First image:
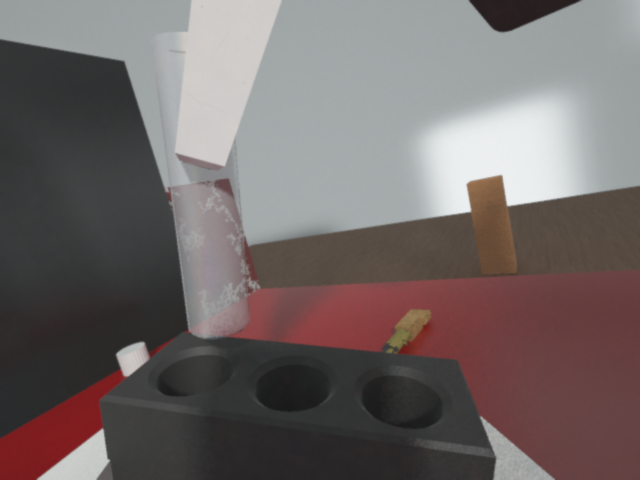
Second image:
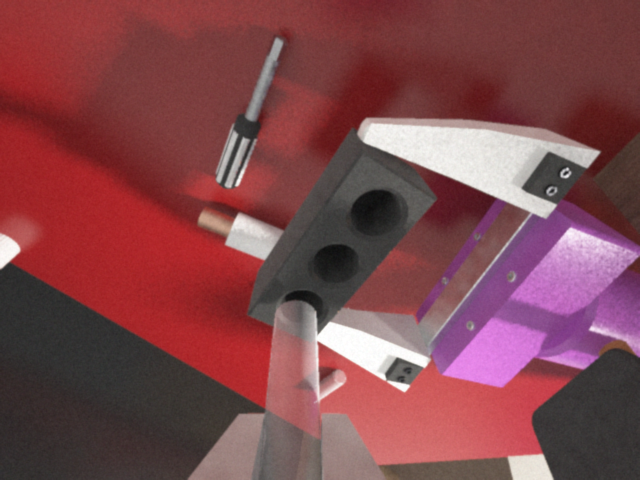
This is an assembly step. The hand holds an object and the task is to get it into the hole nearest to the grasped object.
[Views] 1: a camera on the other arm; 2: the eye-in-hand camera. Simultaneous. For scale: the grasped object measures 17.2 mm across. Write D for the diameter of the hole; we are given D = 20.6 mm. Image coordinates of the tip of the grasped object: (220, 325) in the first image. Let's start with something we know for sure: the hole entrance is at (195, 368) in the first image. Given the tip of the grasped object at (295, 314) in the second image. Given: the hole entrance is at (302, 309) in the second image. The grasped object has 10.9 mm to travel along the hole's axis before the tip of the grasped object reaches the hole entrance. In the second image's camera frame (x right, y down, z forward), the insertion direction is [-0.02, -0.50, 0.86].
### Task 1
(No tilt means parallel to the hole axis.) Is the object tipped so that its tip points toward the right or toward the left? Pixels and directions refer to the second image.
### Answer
Its tip points toward the left.
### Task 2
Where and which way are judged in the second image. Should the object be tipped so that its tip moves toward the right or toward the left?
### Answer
Its tip should move toward the right.
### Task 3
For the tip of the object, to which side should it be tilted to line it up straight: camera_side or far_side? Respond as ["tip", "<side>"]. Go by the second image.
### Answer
["tip", "far_side"]
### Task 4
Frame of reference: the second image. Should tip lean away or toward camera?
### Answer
away
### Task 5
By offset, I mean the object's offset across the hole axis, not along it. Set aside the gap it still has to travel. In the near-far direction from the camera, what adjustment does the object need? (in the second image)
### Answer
Move it farther from the camera.
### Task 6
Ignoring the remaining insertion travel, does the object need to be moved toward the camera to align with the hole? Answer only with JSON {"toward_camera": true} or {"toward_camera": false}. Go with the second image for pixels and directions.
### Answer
{"toward_camera": false}
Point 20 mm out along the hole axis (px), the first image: (190, 302)
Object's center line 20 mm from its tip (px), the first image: (213, 259)
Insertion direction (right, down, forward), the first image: [-0.01, 0.98, 0.20]
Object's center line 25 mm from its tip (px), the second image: (294, 364)
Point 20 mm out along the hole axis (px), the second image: (300, 343)
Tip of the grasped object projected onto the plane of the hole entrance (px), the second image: (296, 297)
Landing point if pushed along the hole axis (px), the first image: (222, 359)
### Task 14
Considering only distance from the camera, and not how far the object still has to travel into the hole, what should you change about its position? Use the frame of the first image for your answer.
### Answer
Move it closer to the camera
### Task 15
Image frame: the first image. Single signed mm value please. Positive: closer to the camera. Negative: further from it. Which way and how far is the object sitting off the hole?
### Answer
-2.5
